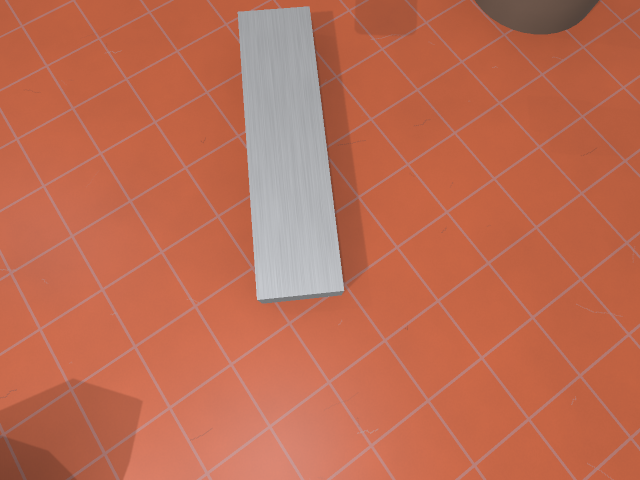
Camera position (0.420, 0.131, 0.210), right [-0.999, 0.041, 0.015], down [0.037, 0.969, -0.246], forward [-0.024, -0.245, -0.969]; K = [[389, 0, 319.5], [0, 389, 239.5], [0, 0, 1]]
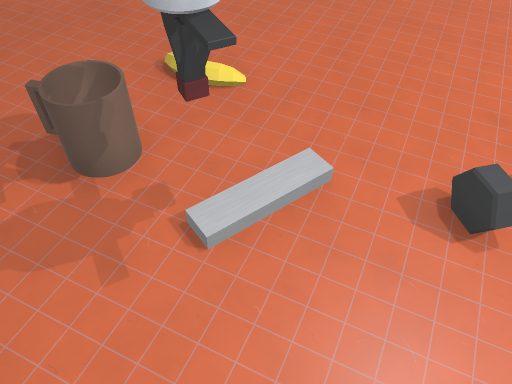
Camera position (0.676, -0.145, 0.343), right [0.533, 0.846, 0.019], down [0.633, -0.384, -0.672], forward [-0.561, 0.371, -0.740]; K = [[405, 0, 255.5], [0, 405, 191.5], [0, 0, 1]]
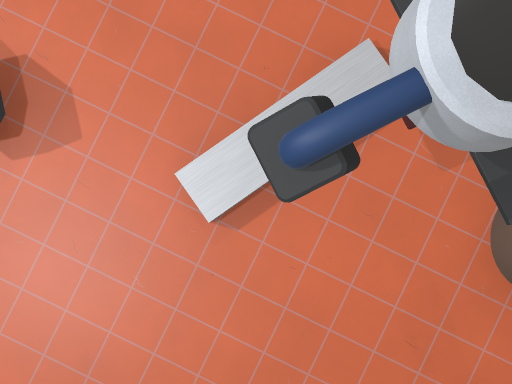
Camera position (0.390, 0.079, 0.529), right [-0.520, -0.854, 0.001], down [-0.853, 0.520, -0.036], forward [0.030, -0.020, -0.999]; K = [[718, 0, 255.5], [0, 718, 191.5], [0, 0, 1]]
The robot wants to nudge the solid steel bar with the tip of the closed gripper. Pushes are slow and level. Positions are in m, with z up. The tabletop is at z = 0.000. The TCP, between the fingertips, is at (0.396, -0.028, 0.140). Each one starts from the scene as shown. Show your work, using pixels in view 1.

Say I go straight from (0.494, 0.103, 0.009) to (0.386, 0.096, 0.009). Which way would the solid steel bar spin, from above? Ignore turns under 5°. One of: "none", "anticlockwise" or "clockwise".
Center of mass: (287, 147)
Path: (166, 288) to (374, 266)
Looking along the push, its line passes 0.072 m right of the center of mass.
Pushing on the right turns it counterclockwise.
Answer: anticlockwise

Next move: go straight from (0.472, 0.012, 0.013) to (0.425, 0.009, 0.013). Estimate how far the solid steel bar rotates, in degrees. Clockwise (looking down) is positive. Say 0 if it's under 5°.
Center of mass: (287, 147)
Path: (212, 124) to (295, 117)
Looking along the push, its line passes 0.017 m left of the center of mass.
Pushing on the left turns it clockwise.
Answer: 24

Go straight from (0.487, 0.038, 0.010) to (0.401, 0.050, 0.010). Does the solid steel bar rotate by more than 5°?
Center of mass: (287, 147)
Path: (186, 170) to (342, 185)
Looking along the push, its line passes 0.020 m right of the center of mass.
Pushing on the right turns it counterclockwise.
Answer: Yes

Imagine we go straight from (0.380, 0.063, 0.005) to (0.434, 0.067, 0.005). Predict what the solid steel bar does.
Center of mass: (287, 147)
Path: (381, 210) to (283, 219)
Looking along the push, its line passes 0.041 m left of the center of mass.
Pushing on the left turns it clockwise.
Answer: It slides, and turns clockwise by about 25° (seen from above).

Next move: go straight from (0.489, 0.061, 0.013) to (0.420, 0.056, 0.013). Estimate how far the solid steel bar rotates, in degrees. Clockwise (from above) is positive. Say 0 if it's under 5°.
Center of mass: (287, 147)
Path: (179, 208) to (308, 196)
Looking along the push, its line passes 0.031 m right of the center of mass.
Pushing on the right turns it counterclockwise.
Answer: -26

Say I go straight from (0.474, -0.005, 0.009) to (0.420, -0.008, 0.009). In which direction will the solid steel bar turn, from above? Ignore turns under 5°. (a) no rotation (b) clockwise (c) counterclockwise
Center of mass: (287, 147)
Path: (212, 101) to (304, 95)
Looking along the push, its line passes 0.033 m left of the center of mass.
Pushing on the left turns it clockwise.
Answer: b
